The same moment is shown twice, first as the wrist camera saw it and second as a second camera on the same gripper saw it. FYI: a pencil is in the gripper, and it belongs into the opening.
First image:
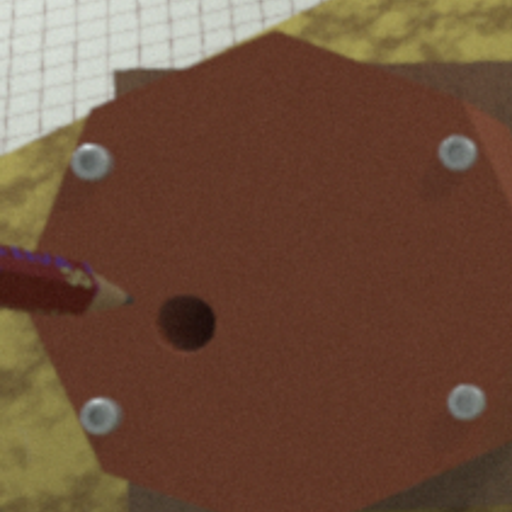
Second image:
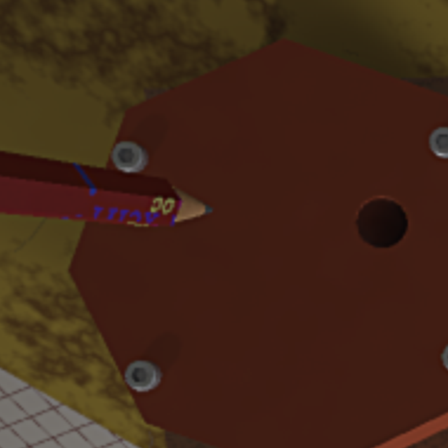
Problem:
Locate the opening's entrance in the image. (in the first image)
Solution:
[184, 324]

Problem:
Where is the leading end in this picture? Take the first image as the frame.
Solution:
[131, 300]

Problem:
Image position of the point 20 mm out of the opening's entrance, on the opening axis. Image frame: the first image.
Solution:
[113, 325]

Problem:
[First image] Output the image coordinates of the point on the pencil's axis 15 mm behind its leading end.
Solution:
[64, 288]

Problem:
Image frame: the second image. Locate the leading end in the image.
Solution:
[210, 209]

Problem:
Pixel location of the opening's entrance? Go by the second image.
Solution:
[381, 222]

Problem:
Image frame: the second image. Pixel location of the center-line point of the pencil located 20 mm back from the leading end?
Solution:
[130, 199]

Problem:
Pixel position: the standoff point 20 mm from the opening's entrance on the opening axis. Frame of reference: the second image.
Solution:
[340, 205]

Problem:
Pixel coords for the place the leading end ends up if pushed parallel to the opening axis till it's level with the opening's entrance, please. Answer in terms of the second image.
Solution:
[314, 242]

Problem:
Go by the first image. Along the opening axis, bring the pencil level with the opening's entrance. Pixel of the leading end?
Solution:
[263, 302]

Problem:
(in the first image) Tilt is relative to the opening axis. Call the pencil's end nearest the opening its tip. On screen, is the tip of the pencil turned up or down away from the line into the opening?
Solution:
down

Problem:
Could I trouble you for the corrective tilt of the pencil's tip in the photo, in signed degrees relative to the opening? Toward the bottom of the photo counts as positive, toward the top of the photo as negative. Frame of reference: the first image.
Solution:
-6°

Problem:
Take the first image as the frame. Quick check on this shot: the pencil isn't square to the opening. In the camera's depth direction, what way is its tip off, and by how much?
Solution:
Away from the camera, 2°

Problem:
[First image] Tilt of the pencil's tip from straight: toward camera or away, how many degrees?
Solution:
Away, 2°

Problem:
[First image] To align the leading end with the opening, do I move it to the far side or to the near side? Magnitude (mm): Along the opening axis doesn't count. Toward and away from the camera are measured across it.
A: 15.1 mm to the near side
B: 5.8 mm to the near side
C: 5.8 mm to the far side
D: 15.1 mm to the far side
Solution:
D

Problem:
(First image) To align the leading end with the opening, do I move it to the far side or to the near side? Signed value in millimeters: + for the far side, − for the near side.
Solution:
+15.1

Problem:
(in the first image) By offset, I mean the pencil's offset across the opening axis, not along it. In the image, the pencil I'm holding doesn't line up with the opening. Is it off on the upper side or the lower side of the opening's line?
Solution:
upper
